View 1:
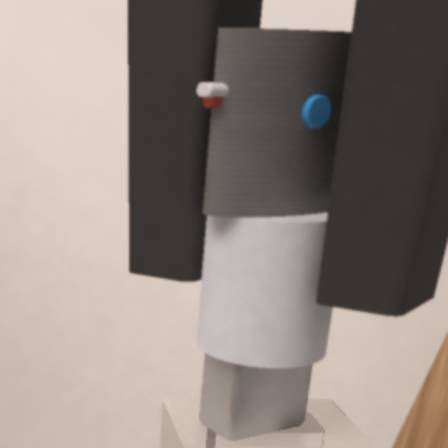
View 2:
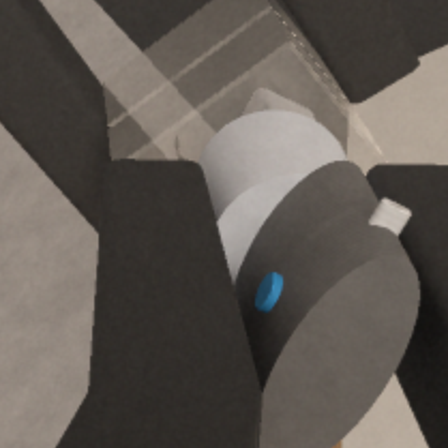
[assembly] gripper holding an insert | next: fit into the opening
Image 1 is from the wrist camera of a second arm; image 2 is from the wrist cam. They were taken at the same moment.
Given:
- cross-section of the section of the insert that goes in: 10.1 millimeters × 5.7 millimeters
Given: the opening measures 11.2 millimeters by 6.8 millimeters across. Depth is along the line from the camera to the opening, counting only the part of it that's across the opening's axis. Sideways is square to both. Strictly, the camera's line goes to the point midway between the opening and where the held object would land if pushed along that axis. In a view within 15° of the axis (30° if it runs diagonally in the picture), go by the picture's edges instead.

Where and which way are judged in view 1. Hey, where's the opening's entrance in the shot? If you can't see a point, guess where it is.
(265, 421)

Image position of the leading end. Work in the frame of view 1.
(251, 423)

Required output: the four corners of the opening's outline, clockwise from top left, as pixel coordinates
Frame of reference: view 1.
(206, 409), (307, 409), (328, 433), (219, 432)

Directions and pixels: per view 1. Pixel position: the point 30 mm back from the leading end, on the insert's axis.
(287, 117)

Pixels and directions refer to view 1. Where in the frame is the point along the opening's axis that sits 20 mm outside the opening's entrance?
(286, 228)

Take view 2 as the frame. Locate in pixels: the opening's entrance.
(250, 168)

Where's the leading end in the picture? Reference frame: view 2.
(258, 145)

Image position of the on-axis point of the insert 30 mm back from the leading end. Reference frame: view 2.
(316, 309)

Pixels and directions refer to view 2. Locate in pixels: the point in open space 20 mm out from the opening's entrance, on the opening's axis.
(289, 279)

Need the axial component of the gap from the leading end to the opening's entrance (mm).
0.3 mm

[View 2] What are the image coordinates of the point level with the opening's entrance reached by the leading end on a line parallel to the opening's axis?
(258, 144)

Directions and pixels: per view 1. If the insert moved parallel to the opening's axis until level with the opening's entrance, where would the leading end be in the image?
(251, 426)

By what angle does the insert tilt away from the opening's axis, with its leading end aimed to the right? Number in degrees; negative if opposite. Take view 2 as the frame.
1

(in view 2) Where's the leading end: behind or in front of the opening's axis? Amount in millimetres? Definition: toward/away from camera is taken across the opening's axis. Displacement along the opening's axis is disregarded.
in front, 2.0 mm

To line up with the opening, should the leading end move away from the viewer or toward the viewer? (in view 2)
away

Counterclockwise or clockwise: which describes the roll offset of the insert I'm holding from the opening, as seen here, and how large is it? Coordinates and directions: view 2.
Counterclockwise, 25°.

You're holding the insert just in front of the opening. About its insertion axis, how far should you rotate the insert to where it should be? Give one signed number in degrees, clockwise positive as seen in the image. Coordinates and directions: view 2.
+25°

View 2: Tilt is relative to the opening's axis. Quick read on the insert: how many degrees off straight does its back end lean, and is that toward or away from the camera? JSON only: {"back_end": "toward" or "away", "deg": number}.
{"back_end": "toward", "deg": 3}

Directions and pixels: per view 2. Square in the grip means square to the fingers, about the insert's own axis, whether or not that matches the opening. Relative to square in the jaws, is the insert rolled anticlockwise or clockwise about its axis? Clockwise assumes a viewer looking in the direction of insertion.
clockwise

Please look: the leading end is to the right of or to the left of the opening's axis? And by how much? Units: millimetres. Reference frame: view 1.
left, 1.4 mm

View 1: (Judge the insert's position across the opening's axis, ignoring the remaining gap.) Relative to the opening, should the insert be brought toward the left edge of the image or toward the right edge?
It should be brought toward the right edge.
